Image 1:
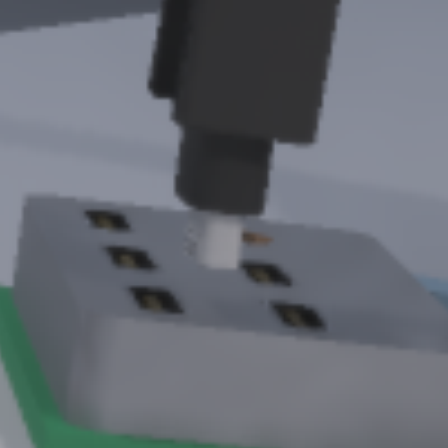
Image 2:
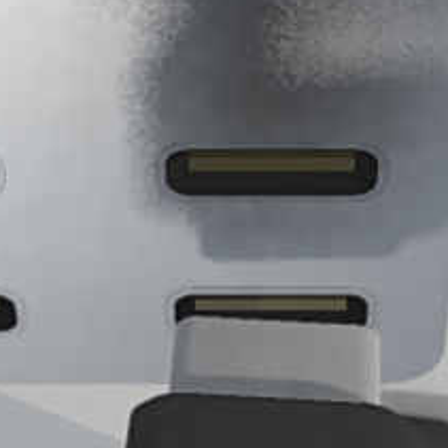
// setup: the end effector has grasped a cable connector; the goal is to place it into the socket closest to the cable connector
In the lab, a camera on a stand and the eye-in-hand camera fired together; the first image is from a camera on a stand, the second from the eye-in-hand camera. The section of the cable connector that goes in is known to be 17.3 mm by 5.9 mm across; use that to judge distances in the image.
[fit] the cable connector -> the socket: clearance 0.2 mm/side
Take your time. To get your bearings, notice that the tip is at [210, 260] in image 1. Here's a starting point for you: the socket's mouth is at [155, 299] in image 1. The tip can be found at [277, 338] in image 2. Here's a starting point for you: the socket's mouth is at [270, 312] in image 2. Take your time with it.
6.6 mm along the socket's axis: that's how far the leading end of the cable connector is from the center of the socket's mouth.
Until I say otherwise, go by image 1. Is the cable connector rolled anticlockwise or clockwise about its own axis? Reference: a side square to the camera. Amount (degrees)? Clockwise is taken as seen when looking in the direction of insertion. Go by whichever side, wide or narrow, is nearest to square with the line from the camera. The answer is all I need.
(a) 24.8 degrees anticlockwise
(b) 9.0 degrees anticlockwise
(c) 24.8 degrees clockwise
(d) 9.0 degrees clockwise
b
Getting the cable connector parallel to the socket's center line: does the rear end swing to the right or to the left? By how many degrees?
0.4 degrees right
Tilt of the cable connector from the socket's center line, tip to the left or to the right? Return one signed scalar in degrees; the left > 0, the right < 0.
-0.4
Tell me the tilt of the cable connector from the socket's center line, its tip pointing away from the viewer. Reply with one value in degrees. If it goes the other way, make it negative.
-3.3
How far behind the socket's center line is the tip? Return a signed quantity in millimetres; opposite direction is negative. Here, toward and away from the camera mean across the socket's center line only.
0.5
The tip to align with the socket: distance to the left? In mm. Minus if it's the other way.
6.8
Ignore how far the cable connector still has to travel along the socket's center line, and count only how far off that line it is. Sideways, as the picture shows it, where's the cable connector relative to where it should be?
Too far right
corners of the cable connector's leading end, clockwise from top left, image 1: [181, 250], [221, 255], [239, 271], [198, 266]
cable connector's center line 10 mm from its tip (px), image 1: [219, 191]
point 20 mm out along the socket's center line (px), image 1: [175, 161]
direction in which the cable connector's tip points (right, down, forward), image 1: [-0.14, 0.99, 0.08]
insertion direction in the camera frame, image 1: [-0.15, 0.98, 0.14]
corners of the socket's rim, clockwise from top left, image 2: [172, 293], [369, 293], [366, 332], [175, 332]
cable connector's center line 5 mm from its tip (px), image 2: [274, 395]
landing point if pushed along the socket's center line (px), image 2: [276, 269]
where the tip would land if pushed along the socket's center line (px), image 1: [203, 305]
